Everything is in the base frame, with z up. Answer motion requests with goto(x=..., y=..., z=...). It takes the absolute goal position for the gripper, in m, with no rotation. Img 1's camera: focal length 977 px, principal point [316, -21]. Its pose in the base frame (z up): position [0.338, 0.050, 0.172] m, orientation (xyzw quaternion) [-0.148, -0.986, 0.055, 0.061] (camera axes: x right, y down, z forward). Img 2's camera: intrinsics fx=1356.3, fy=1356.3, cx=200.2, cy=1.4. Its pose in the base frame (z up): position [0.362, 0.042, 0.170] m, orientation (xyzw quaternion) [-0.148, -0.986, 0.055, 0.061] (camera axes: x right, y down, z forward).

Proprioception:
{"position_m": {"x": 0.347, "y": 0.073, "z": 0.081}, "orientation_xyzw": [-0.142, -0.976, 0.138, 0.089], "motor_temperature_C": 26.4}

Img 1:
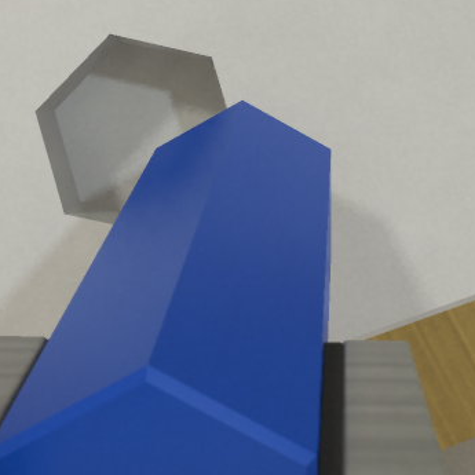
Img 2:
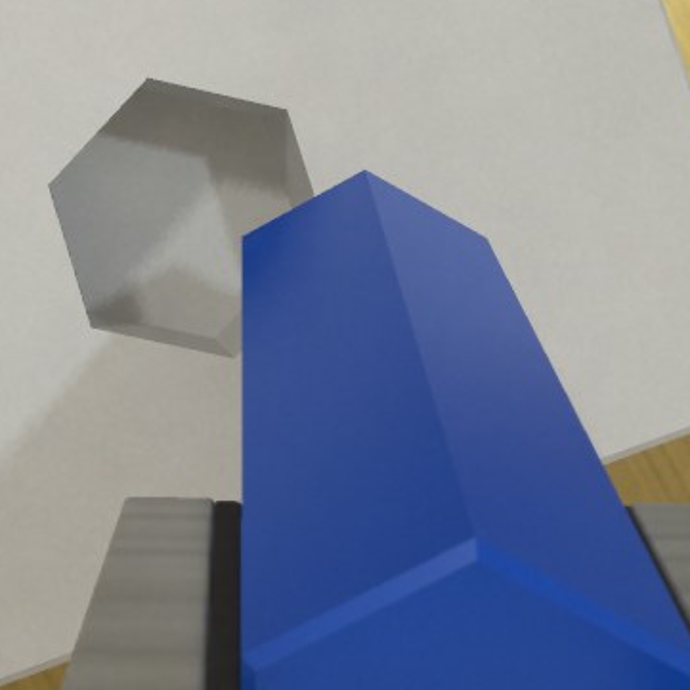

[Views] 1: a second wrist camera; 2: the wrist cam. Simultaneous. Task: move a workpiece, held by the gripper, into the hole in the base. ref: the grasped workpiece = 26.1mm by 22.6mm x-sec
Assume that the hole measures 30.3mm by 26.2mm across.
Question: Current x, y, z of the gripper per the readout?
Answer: {"x": 0.347, "y": 0.073, "z": 0.081}
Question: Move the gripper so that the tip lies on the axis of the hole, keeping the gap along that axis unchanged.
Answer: goto(x=0.359, y=0.061, z=0.081)
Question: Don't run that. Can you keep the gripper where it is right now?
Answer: goto(x=0.347, y=0.073, z=0.081)
